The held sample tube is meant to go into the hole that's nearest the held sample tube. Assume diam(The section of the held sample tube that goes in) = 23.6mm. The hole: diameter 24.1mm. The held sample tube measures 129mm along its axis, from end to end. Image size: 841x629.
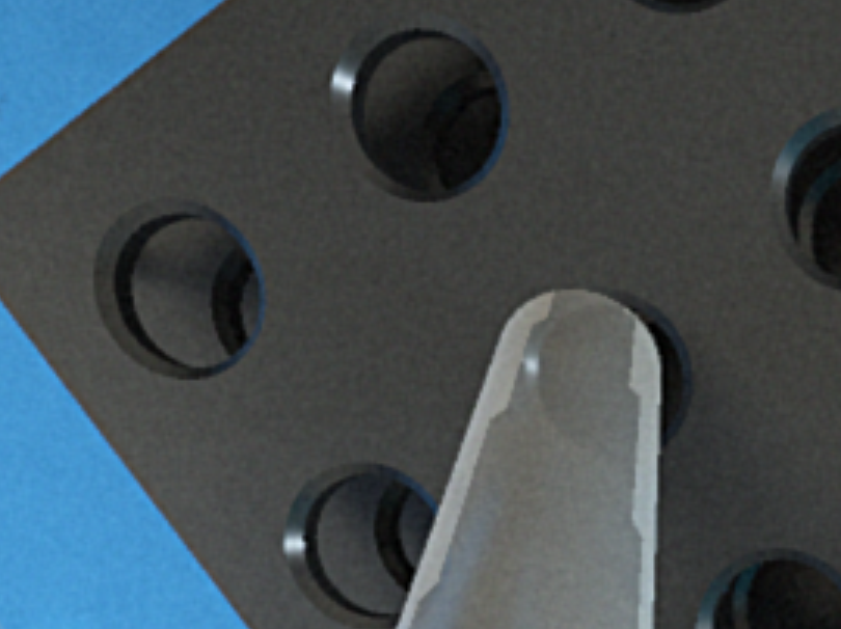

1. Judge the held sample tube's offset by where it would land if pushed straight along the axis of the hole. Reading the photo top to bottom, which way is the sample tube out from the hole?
Toward the top
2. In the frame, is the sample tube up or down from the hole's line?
It's up from the line in the frame.
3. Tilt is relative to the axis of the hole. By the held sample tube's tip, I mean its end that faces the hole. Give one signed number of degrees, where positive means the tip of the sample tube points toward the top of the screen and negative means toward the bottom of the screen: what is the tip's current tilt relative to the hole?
20
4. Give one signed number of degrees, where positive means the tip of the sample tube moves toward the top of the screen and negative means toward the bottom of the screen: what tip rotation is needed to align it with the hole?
-20
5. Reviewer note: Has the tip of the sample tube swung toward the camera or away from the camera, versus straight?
The tip has swung 16° away from the camera.
